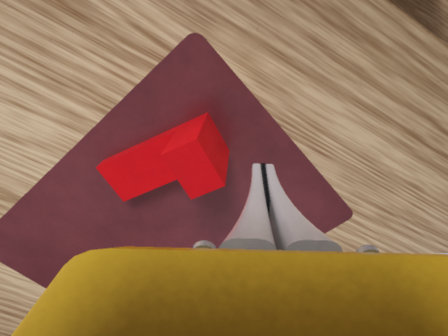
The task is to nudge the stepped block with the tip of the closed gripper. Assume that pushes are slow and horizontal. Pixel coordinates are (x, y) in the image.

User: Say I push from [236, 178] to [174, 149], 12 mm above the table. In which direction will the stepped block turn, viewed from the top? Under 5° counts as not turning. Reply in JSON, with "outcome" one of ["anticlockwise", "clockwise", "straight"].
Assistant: {"outcome": "anticlockwise"}
